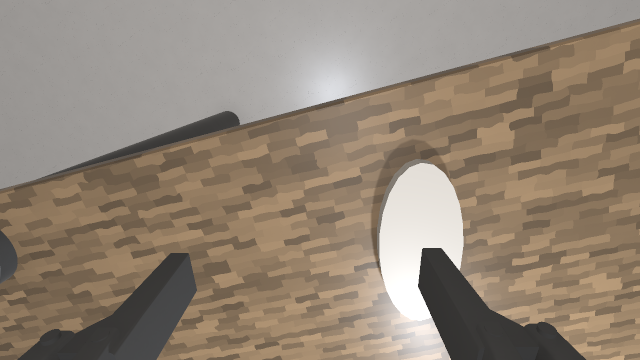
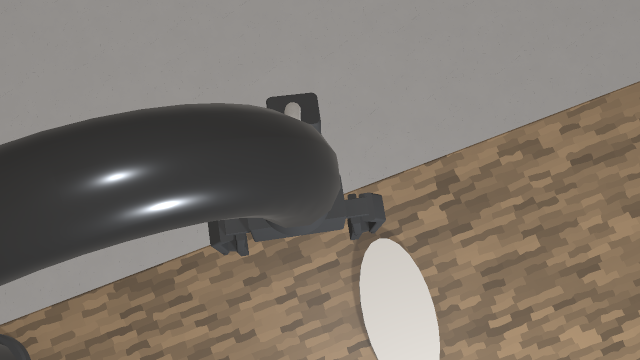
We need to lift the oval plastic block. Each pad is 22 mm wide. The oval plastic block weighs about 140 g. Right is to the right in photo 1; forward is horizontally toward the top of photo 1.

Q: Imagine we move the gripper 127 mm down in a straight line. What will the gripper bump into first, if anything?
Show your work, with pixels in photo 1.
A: Path of the gripper's tip: (305, 270) to (313, 176)
Height above the table: 148 mm to 21 mm
Nothing is in the way.
Answer: Nothing
